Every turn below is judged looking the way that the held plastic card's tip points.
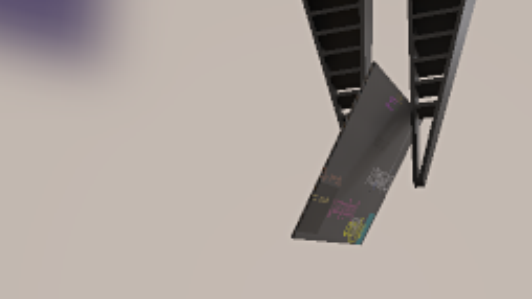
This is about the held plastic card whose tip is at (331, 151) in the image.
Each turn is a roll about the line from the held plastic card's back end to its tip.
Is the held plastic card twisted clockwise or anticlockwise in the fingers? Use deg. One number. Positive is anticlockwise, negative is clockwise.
31.7
